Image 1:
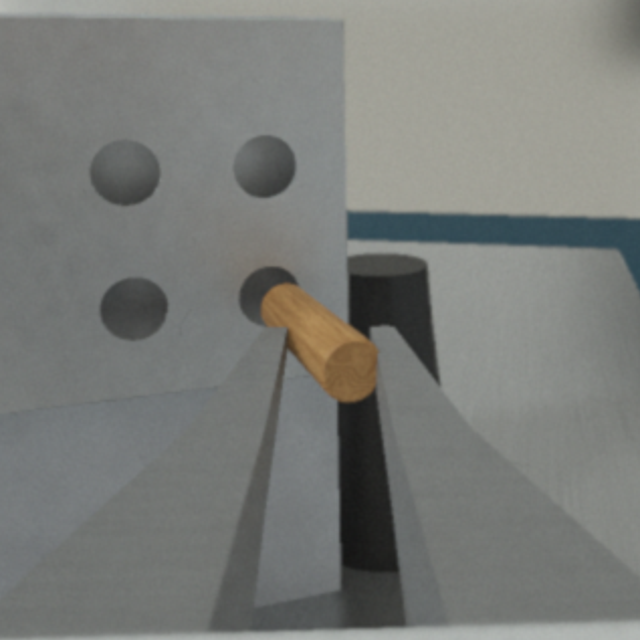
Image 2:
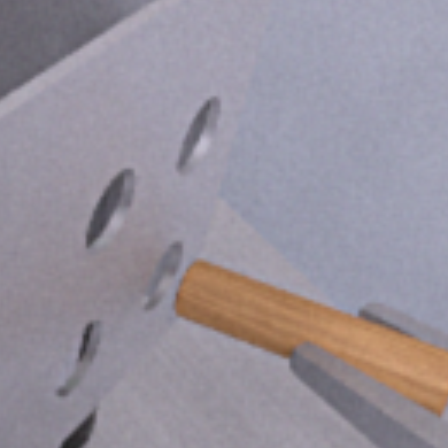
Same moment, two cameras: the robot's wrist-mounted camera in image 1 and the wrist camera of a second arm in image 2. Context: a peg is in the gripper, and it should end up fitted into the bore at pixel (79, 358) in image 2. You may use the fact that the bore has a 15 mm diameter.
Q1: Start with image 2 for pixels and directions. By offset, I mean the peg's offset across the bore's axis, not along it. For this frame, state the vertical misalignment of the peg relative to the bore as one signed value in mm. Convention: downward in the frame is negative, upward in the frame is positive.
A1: +20.5 mm

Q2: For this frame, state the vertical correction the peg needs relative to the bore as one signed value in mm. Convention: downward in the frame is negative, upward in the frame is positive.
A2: -20.5 mm

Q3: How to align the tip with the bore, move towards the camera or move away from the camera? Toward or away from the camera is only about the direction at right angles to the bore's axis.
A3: towards

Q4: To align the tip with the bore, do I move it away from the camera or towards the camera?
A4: towards

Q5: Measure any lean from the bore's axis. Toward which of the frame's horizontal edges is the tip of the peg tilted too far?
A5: Toward the bottom edge

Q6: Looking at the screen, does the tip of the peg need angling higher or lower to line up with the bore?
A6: Higher
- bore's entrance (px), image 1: (134, 309)
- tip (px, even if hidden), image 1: (285, 307)
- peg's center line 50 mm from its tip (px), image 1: (352, 370)
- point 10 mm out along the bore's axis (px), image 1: (134, 322)
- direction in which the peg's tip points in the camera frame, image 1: [-0.34, -0.10, 0.94]
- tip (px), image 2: (186, 286)
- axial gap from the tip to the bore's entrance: 3.9 mm
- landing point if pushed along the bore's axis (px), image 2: (168, 277)
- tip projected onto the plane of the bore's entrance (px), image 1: (281, 303)
